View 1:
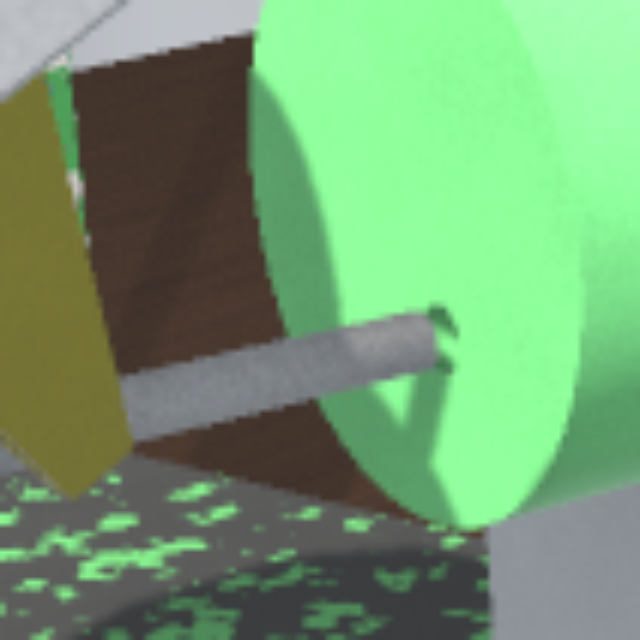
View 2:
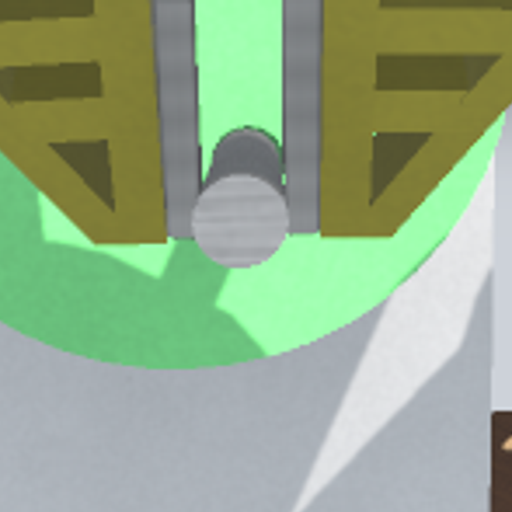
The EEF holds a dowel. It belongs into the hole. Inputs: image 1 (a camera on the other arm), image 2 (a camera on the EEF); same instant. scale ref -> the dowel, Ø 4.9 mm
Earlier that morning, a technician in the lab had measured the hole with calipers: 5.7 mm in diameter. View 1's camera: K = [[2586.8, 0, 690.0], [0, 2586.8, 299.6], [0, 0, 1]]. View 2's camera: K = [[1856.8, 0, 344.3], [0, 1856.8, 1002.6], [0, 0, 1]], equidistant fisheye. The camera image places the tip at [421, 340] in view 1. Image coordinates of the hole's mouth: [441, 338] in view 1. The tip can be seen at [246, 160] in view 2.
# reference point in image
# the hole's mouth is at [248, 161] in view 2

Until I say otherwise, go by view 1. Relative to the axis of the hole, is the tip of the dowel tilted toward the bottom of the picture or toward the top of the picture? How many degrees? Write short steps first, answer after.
Tip at [421, 340]
20 mm back along its center line: [189, 395]
If it were straight, that would be at [189, 393]
The difference has a component of 1.6 px toward the bottom of the picture
At about 13.49 px/mm, that's 1.6 / 13.49 = 0.1 mm
Its rear end leans asin(0.1 / 20) = 0° that way
Answer: 0 deg
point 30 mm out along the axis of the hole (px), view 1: [85, 420]
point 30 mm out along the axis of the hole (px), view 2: [246, 190]
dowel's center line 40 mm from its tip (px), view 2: [241, 207]
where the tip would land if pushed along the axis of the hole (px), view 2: [246, 159]
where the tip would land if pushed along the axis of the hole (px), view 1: [440, 336]
